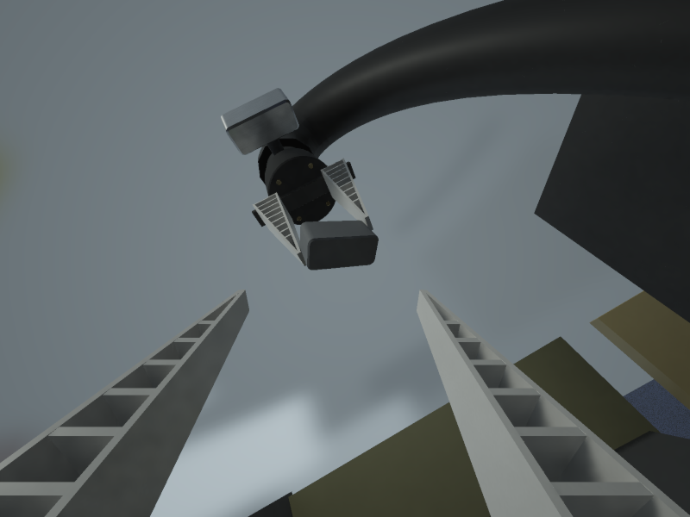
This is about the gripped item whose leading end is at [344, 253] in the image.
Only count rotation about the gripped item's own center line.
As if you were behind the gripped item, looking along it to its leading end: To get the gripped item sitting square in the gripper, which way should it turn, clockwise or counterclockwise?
clockwise
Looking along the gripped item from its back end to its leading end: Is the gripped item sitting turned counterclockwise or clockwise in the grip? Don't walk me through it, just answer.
counterclockwise
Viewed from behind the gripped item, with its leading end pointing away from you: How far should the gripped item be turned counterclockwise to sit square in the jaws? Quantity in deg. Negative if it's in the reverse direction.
-28.1
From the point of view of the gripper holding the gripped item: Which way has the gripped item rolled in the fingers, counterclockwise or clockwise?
counterclockwise
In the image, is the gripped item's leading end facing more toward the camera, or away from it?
toward
